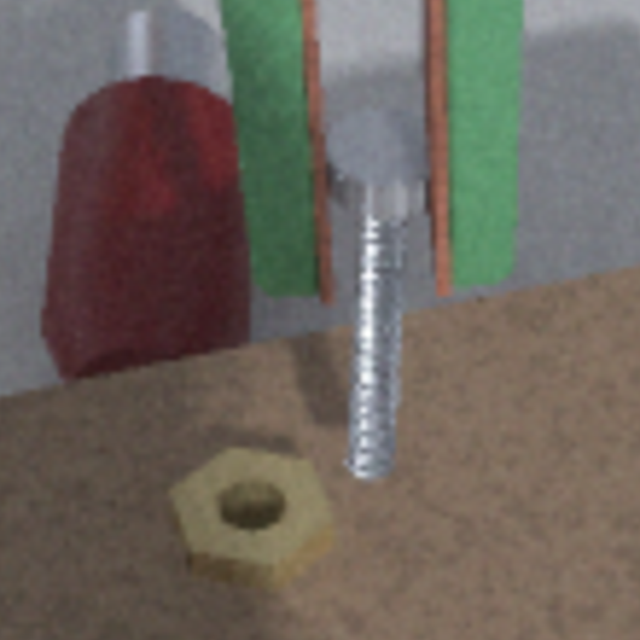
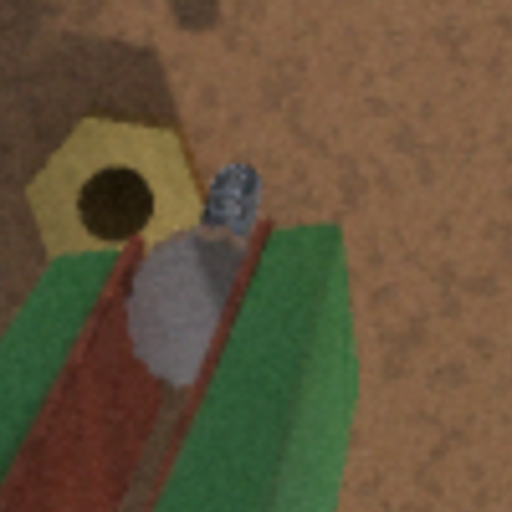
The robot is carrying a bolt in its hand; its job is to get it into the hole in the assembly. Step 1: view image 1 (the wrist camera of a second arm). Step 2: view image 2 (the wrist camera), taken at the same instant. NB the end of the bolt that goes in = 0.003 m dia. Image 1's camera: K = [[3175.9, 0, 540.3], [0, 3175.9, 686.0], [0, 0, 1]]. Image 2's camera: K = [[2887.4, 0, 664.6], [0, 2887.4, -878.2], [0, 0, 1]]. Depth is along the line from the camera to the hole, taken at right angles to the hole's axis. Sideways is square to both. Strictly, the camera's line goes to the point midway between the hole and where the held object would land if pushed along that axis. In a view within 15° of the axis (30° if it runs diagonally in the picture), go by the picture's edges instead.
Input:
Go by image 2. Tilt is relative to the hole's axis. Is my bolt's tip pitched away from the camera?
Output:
Yes.

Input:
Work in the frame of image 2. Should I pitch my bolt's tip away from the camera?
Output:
No.

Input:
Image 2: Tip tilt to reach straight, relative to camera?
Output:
3° toward the camera.

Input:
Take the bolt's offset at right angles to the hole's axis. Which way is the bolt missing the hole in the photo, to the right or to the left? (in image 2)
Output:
It's missing it to the right.

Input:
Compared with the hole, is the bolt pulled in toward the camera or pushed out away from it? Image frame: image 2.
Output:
Pulled in

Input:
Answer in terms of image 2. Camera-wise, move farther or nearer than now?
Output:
Farther

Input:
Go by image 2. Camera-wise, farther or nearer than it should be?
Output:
Nearer
